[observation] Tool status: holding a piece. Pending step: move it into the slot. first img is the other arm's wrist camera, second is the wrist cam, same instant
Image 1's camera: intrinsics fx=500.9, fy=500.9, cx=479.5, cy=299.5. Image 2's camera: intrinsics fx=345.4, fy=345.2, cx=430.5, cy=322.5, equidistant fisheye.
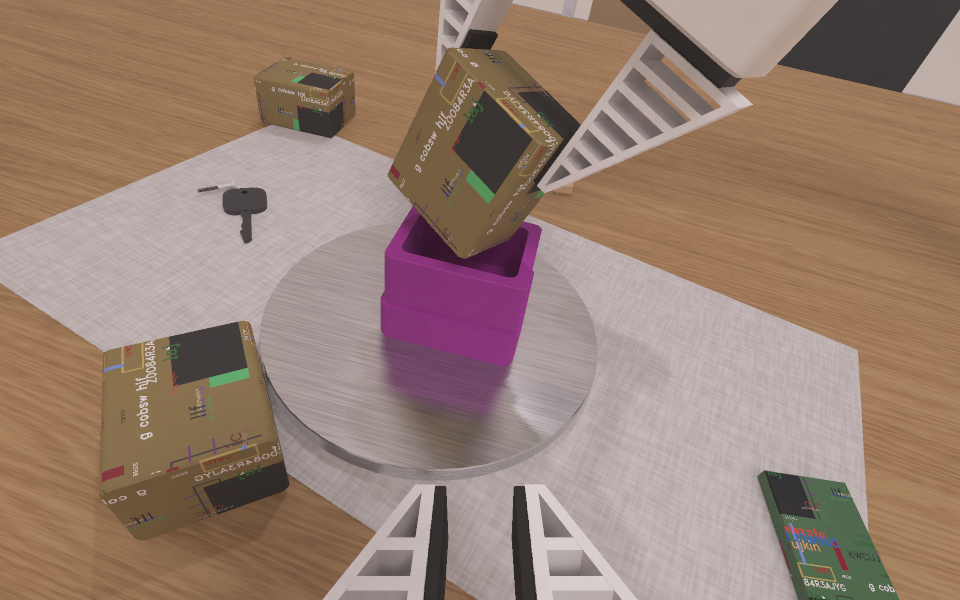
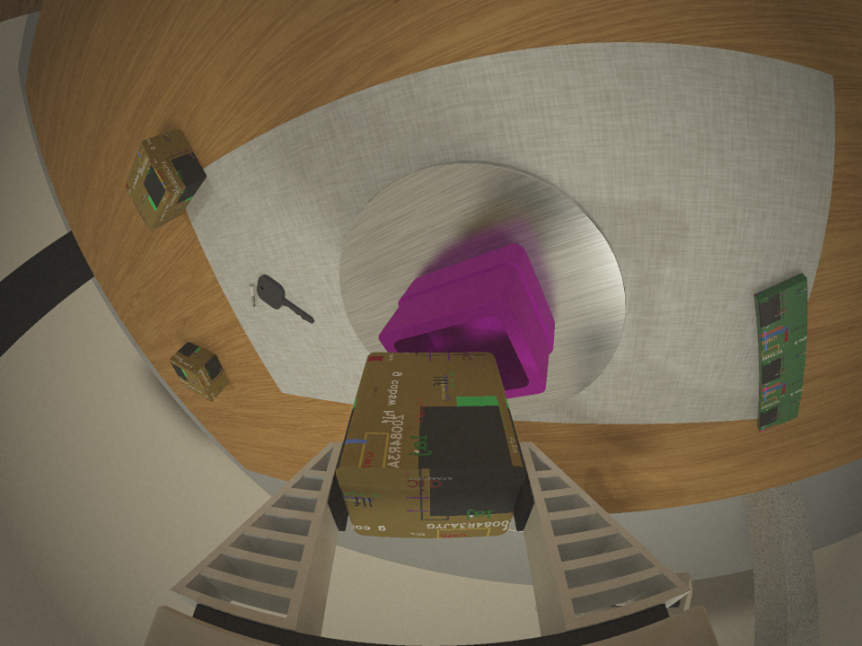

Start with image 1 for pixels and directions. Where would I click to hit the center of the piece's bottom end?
(450,207)

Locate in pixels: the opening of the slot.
(468,239)

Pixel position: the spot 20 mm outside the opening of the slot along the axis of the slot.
(473,204)

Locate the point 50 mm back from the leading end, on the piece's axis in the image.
(504,120)

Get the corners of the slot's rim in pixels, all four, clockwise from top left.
(426,204), (529,229), (516,279), (399,250)

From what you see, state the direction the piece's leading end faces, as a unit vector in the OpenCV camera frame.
[-0.48, 0.59, 0.65]

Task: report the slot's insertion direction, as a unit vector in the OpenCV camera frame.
[-0.13, 0.72, 0.68]

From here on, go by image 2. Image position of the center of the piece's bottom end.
(430,389)

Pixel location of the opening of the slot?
(460,364)

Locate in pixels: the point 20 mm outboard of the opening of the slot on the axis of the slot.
(447,395)

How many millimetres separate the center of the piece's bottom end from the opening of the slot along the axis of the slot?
15 mm

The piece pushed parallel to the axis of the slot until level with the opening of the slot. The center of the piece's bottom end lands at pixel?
(440,367)

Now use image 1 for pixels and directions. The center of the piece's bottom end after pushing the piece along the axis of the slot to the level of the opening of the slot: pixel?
(447,233)

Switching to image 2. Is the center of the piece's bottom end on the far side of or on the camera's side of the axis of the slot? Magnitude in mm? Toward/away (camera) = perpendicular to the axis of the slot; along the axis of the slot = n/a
Far side, 7 mm

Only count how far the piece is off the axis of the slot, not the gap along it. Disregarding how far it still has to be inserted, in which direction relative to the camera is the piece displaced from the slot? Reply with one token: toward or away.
away

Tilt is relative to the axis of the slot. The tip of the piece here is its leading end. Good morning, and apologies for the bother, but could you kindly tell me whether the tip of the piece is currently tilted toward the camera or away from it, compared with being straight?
Away

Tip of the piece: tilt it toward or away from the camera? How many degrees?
Toward, 16°

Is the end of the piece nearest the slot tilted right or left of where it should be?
left

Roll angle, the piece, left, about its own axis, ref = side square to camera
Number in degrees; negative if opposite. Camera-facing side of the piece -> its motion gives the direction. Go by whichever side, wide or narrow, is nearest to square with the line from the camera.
0

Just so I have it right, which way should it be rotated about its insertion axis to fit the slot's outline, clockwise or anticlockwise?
Anticlockwise
